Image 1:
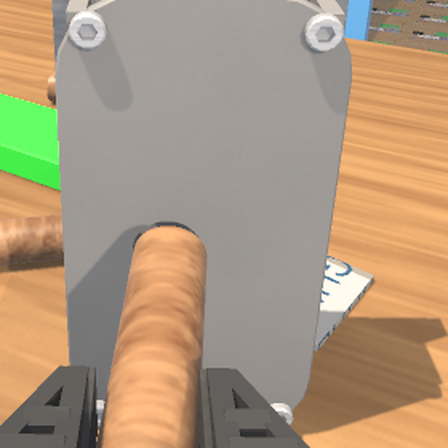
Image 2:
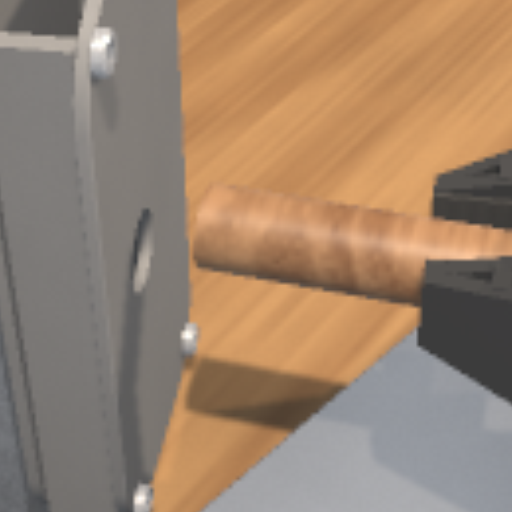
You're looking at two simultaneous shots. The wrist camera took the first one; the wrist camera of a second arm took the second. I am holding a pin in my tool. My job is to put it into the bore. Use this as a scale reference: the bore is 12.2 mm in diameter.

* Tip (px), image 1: (170, 256)
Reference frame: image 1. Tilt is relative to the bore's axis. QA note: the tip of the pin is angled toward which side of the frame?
Right
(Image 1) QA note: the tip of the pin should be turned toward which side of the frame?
Left
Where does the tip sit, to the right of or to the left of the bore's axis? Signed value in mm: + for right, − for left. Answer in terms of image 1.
0.5
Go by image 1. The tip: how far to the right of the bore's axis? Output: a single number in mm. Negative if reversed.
0.5
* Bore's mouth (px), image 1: (167, 249)
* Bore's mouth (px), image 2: (142, 250)
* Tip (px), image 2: (206, 225)
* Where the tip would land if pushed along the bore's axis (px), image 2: (140, 218)
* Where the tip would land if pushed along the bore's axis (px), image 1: (169, 223)
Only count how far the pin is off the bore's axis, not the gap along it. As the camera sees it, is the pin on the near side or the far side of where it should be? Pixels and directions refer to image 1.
the near side
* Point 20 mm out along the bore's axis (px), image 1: (169, 332)
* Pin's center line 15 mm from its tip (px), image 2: (313, 243)
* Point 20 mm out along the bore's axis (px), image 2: (284, 266)
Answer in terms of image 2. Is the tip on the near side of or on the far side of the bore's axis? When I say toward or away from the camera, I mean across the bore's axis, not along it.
Near side
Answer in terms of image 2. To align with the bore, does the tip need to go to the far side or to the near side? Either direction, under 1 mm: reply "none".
Far side
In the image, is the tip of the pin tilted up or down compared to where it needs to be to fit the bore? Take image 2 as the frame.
up
